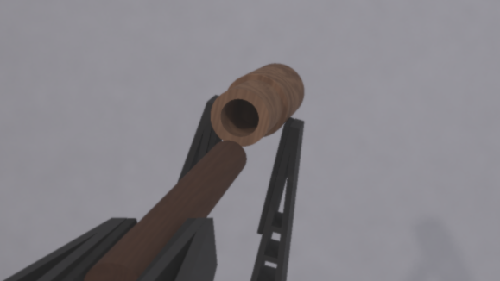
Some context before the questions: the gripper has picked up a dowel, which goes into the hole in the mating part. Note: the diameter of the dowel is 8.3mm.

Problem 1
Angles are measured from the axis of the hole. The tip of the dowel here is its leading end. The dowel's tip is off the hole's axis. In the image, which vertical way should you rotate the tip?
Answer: Down
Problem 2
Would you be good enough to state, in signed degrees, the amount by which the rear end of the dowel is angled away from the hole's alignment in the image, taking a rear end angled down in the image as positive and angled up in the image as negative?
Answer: +2.9°
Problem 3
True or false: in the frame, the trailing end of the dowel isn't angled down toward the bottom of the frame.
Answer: False
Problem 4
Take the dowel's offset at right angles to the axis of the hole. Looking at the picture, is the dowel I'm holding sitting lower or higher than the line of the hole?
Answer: lower
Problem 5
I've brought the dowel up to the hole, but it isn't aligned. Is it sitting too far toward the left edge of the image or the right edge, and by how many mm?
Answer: The left edge, 2.2 mm
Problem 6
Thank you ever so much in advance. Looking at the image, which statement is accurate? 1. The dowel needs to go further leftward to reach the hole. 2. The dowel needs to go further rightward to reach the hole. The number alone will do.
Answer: 2
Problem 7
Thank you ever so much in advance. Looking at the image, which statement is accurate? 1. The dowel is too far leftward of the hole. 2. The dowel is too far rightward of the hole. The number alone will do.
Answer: 1
